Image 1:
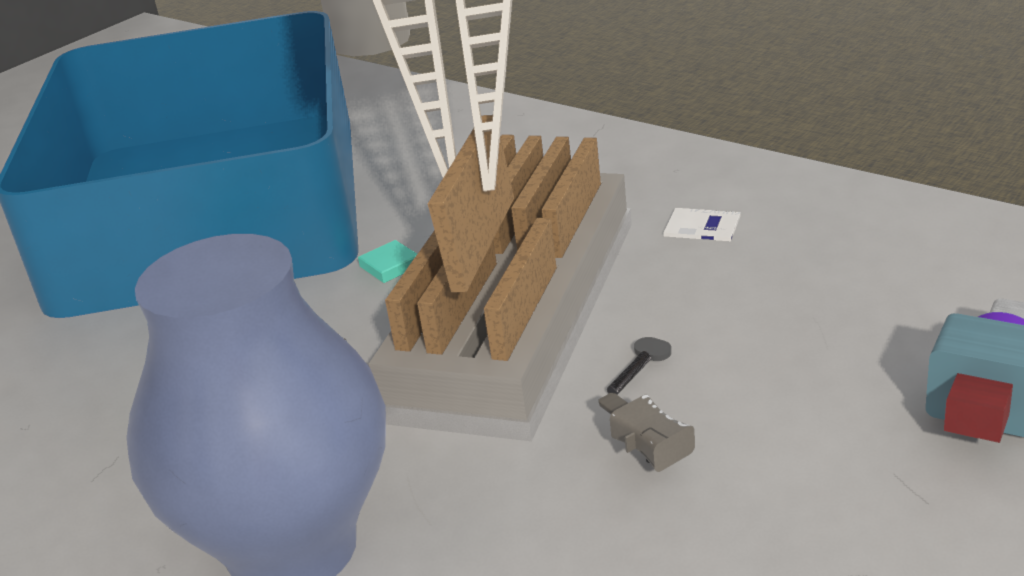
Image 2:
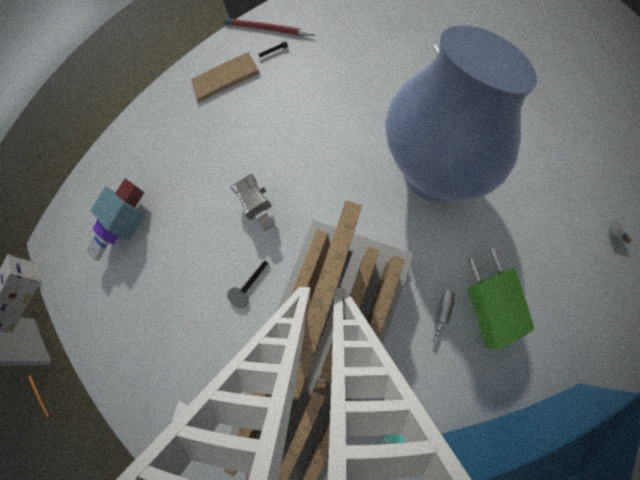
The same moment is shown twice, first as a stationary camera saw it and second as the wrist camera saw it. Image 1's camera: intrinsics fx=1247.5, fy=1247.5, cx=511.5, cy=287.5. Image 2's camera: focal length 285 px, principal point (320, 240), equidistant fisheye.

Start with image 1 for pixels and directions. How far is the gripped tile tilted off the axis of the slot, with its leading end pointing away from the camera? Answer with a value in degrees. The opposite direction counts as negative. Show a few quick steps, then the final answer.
Leading end at (484, 243)
30 mm back along its center line: (468, 176)
If it were straight, that would be at (474, 174)
The difference has a component of 0.2 px closer to the camera
At about 1.2 px/mm, that's 0.2 / 1.2 = 0.2 mm
Its back end leans asin(0.2 / 30) = 0° that way
Answer: 0
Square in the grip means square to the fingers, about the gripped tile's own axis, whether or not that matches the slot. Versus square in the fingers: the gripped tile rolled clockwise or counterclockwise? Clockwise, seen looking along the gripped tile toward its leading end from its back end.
Clockwise
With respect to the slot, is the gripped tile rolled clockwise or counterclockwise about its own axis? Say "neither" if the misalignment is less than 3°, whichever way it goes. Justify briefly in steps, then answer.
Across its leading end, its midline runs from (477, 243) to (491, 242)
Matched to the slot, that would run from (477, 243) to (491, 243)
So it's rolled about 2° counterclockwise
Answer: neither
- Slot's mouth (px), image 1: (494, 307)
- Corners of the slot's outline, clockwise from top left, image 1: (512, 262), (526, 263), (474, 357), (458, 355)
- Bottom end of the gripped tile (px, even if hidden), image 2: (322, 303)
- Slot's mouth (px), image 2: (326, 306)
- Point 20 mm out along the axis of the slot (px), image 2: (324, 304)
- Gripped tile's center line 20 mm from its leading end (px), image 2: (322, 301)
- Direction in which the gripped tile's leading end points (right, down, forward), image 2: [0.01, 0.28, 0.96]
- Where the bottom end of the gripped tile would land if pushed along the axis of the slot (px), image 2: (326, 306)
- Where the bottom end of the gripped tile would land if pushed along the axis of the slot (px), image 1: (493, 307)
